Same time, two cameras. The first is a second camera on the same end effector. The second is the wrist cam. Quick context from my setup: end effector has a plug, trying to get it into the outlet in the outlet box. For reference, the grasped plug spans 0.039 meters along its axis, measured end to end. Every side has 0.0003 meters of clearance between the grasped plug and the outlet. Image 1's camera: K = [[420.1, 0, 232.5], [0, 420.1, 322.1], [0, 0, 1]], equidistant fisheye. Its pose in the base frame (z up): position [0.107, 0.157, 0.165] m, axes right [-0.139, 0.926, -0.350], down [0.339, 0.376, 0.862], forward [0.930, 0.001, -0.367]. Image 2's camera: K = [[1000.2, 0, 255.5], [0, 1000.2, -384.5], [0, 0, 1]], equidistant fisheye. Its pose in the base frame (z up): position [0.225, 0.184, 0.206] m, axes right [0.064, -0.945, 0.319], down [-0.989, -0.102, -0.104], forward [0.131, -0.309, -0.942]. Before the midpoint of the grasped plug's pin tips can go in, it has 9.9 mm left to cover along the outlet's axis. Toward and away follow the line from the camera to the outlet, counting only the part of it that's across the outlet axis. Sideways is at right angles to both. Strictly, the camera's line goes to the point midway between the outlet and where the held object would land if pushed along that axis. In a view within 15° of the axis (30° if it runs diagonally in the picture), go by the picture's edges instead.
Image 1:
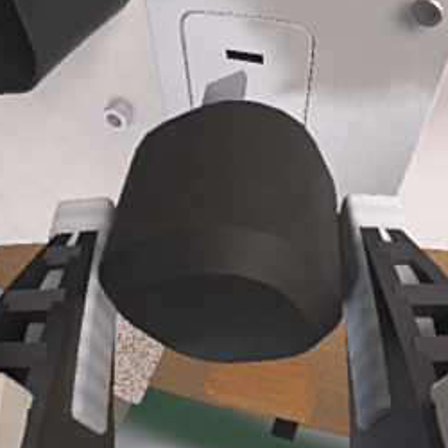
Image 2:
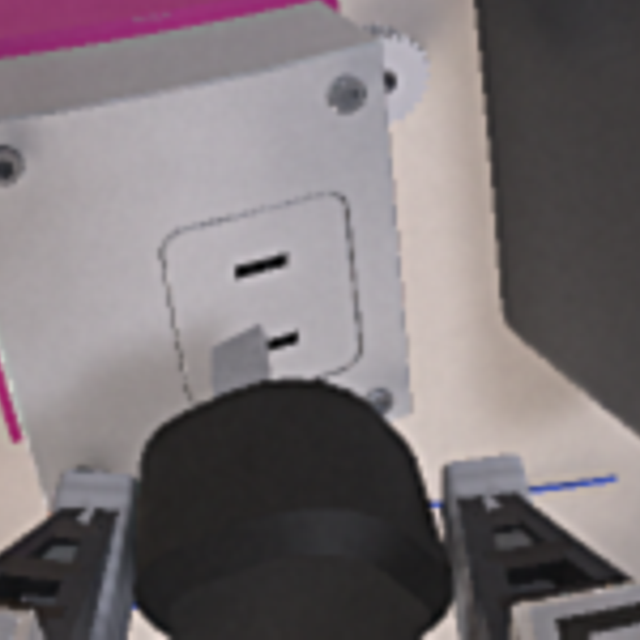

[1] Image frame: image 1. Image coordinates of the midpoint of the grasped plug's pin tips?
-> [245, 108]
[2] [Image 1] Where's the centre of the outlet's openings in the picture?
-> [245, 85]
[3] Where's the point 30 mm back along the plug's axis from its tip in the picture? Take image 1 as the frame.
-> [227, 260]
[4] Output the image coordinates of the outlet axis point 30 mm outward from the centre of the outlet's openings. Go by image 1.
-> [174, 200]
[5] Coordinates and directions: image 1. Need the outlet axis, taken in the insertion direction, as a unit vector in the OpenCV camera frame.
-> [0.35, -0.86, 0.37]
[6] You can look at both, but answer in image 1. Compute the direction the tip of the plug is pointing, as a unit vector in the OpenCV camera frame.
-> [0.09, -0.90, 0.42]
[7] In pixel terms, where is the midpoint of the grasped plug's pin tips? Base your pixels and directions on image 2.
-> [268, 371]
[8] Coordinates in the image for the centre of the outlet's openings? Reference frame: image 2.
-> [267, 306]
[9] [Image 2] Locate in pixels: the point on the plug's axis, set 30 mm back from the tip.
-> [292, 558]
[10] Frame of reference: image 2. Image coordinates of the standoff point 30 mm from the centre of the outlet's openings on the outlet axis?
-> [368, 446]
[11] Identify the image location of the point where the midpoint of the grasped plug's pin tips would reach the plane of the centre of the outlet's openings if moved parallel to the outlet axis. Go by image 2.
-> [241, 328]
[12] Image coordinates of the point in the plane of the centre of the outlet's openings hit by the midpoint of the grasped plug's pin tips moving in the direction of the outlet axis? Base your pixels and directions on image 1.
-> [264, 78]
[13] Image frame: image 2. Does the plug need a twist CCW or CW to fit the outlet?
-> It needs a 26° twist CW.
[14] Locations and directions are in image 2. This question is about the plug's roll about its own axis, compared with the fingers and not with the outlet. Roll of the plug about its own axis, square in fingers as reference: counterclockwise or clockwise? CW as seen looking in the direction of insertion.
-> Counterclockwise
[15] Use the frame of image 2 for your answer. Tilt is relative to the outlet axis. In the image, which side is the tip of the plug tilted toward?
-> Right
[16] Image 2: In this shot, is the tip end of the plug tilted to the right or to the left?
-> It's tilted to the right.
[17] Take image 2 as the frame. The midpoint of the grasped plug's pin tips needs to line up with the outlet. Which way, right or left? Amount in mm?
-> Right, 4 mm
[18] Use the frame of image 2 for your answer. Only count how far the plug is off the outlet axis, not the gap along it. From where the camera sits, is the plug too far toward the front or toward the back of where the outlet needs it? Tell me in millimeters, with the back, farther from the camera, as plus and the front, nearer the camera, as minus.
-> +1 mm
